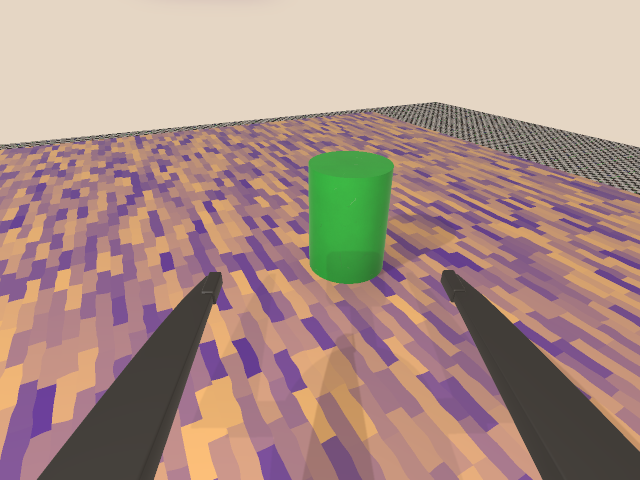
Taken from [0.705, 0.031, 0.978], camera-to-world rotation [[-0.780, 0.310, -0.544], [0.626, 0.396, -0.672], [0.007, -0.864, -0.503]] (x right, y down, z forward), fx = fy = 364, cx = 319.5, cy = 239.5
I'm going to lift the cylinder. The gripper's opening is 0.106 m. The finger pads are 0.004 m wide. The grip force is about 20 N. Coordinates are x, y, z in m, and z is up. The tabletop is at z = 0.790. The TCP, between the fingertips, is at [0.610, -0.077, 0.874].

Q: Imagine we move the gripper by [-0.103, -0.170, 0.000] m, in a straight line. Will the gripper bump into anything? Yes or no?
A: Yes
